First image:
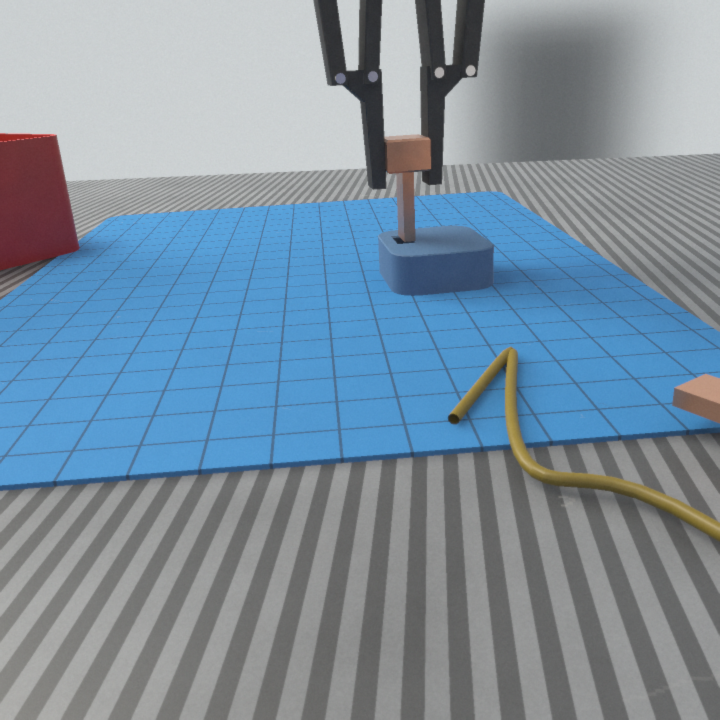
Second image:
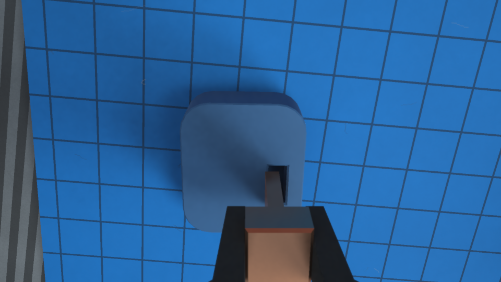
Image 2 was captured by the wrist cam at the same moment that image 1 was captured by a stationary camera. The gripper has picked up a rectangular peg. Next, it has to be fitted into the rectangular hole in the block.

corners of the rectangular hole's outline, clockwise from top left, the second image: [268, 166], [287, 166], [285, 203], [267, 203]
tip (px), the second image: [271, 188]

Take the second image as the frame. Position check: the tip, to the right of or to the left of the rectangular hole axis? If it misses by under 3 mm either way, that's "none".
none

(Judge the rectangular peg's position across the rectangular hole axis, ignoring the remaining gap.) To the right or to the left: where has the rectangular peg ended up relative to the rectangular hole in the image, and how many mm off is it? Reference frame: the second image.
To the left, 2 mm
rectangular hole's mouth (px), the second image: [277, 185]
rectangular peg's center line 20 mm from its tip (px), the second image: [274, 211]
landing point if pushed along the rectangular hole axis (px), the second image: [271, 187]
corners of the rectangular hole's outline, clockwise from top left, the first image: [392, 236], [407, 235], [413, 242], [398, 243]
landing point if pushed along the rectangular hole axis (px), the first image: [406, 238]

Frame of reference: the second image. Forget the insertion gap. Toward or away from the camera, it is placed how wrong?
Too far away from the camera

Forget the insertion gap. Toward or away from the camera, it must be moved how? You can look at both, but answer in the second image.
Toward the camera
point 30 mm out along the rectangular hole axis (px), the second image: [281, 222]
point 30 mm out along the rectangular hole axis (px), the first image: [401, 179]
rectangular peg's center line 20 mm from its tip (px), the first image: [405, 198]
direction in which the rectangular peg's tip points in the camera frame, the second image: [0.00, -0.35, 0.94]

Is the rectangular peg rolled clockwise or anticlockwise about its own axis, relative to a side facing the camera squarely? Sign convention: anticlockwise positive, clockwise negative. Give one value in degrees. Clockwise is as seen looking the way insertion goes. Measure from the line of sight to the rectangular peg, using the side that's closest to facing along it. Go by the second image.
-6

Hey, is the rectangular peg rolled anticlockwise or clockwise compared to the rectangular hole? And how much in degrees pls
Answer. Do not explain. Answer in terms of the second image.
anticlockwise, 1°
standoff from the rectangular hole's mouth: 0 mm
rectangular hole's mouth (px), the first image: [403, 239]
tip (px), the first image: [406, 238]
